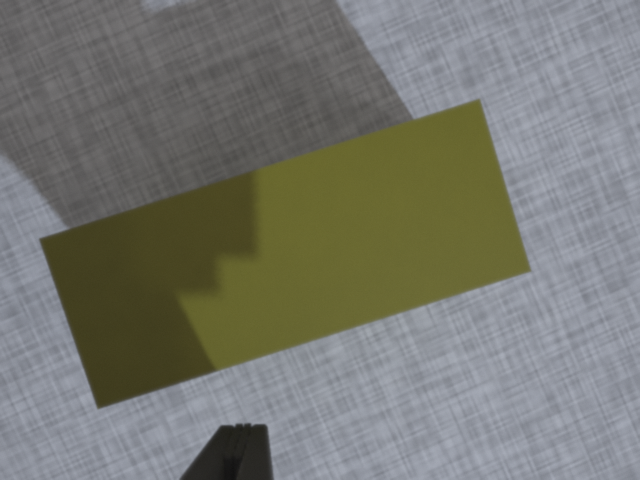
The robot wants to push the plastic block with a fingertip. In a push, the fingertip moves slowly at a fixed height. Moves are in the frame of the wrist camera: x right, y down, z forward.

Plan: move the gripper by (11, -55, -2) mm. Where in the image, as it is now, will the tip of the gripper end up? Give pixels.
(290, 212)

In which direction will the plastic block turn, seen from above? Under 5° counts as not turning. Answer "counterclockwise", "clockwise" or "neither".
clockwise

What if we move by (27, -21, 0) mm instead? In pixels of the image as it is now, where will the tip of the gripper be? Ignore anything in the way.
(358, 359)

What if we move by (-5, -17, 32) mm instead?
(243, 345)
